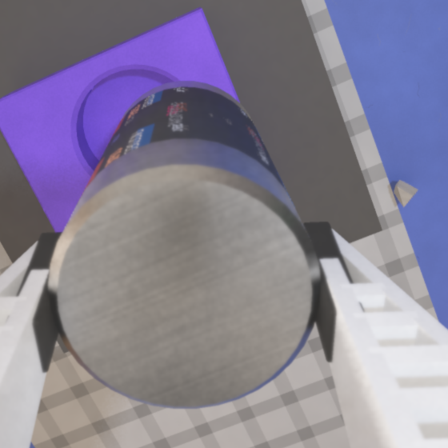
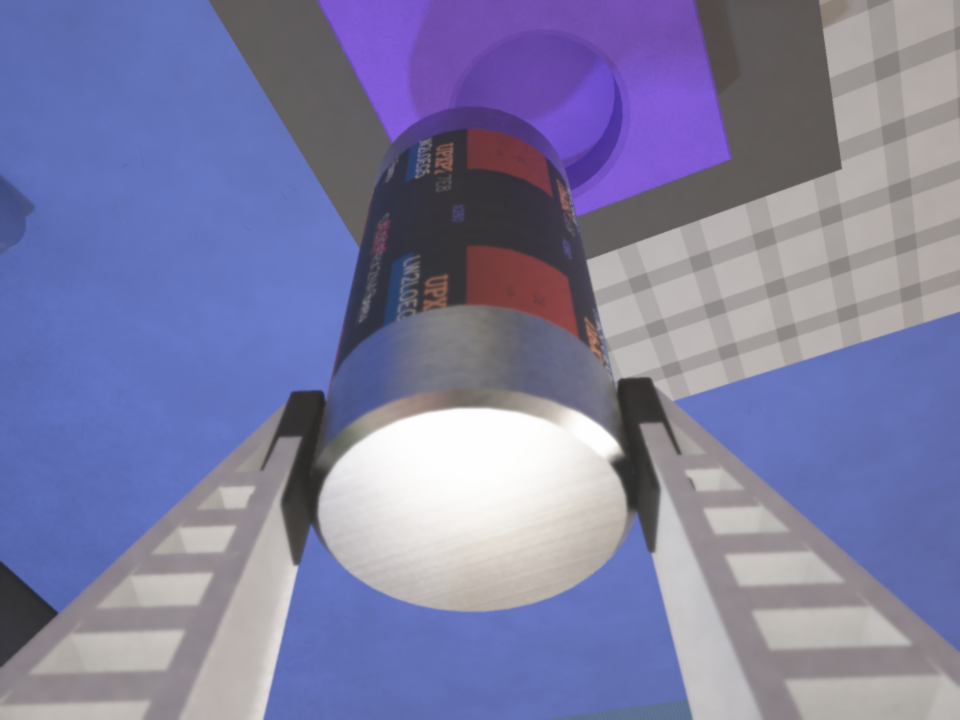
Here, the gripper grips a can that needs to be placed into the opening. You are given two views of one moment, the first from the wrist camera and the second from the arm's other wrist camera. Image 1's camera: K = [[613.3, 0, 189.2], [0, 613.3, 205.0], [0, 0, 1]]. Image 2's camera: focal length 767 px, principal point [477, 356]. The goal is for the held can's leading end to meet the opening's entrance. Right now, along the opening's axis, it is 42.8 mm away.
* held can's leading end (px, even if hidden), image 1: [186, 153]
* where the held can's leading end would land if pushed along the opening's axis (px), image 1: [186, 127]
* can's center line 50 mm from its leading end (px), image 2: [472, 310]

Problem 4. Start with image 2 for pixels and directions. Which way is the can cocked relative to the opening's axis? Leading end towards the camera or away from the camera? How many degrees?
away, 1°
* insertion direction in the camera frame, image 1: [0.00, -0.32, 0.95]
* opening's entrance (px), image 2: [538, 125]
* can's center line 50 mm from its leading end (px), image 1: [185, 201]
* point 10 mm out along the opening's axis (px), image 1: [135, 138]
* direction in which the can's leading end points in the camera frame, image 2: [-0.01, -0.62, 0.78]
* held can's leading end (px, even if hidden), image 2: [471, 198]
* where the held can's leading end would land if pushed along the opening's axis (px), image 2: [471, 131]
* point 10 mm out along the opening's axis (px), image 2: [540, 138]
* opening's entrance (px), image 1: [137, 132]

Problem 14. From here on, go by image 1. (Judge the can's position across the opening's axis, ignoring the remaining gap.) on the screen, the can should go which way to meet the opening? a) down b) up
a

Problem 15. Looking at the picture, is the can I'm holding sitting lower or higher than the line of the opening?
higher

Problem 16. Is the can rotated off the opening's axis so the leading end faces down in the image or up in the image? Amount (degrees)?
up, 1°

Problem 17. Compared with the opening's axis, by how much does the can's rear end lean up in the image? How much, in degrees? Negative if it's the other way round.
-1
